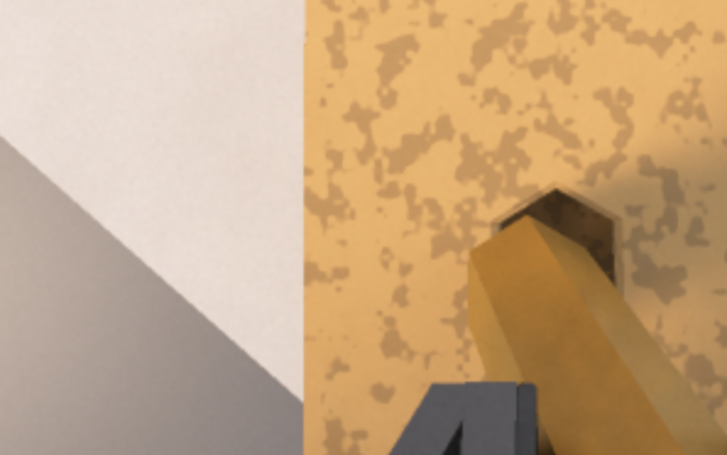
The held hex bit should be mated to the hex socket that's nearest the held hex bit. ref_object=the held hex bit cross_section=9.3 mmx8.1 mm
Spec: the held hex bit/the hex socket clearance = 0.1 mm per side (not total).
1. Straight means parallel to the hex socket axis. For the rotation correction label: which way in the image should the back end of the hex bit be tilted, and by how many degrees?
Left, 9.5°

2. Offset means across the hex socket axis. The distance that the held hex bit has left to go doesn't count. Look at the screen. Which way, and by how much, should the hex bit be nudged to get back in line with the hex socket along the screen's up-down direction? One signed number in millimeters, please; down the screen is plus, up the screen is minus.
-1.1 mm

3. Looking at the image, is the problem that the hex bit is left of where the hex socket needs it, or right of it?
It's left of it.
